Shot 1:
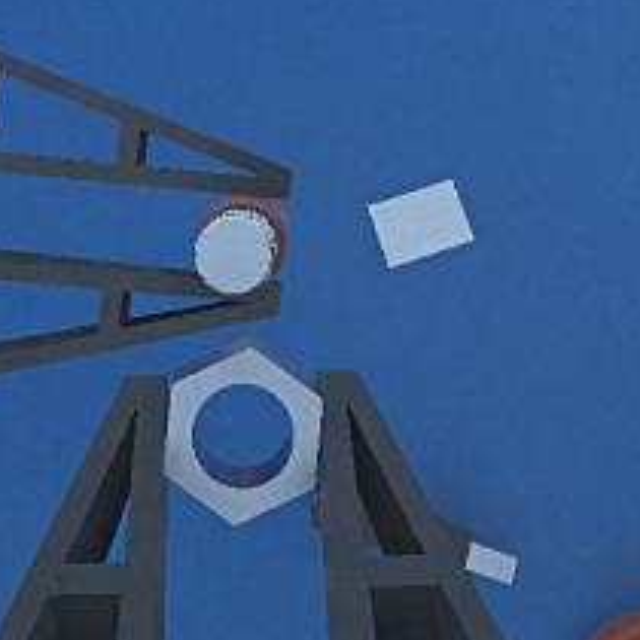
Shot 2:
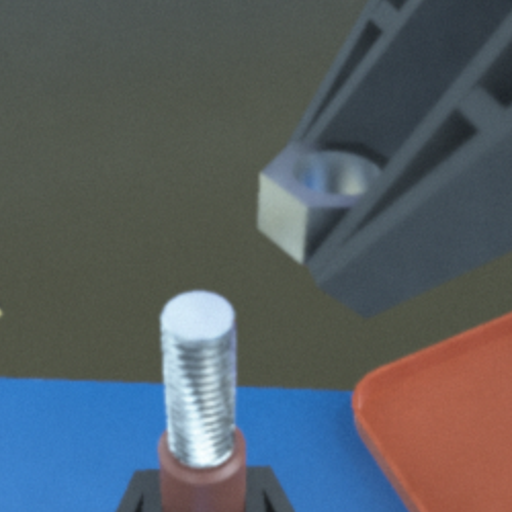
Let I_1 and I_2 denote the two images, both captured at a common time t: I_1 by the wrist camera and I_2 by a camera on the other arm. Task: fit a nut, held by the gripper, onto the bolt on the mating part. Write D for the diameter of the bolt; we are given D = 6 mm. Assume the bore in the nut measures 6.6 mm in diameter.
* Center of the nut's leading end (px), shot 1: (242, 417)
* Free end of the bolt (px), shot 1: (234, 255)
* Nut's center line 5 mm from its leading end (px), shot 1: (243, 435)
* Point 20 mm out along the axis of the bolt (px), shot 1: (219, 278)
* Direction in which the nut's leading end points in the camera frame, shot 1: [-0.02, 0.09, 1.00]
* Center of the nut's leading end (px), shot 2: (329, 230)
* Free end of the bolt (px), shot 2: (198, 313)
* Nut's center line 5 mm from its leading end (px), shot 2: (336, 173)
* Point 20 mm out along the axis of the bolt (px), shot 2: (191, 80)
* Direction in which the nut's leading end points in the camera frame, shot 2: [-0.01, 0.84, 0.54]
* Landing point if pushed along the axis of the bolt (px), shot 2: (324, 294)
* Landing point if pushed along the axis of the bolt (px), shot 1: (245, 399)

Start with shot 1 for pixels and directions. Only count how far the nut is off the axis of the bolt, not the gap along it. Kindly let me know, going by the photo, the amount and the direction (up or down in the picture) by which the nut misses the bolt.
Down, 10 mm

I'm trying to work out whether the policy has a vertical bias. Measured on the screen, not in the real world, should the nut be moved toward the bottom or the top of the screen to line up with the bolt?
Top

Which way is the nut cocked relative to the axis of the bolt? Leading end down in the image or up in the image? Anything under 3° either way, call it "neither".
neither

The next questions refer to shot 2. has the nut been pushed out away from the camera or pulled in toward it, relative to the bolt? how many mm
pushed out away from the camera, 3 mm

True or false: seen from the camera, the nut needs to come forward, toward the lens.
True
